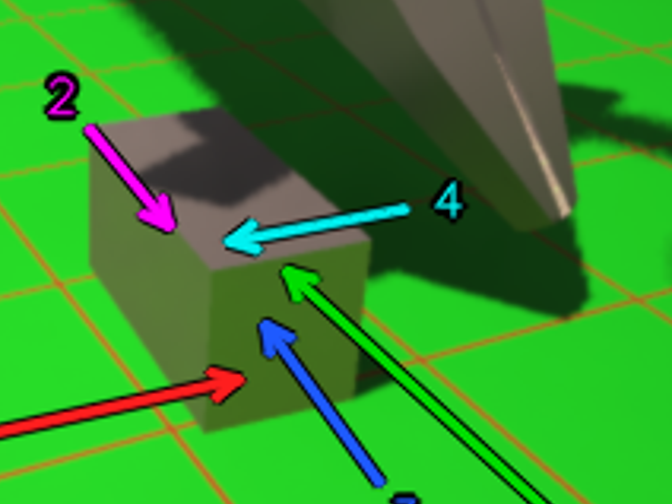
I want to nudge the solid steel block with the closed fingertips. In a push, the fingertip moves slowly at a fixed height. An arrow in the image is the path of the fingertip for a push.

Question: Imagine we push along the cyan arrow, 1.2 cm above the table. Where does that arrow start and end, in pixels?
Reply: From (404, 209) to (229, 241)

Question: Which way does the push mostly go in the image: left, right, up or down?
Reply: left

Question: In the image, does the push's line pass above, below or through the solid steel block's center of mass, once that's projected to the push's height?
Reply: Above it

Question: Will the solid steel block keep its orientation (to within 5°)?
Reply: No.
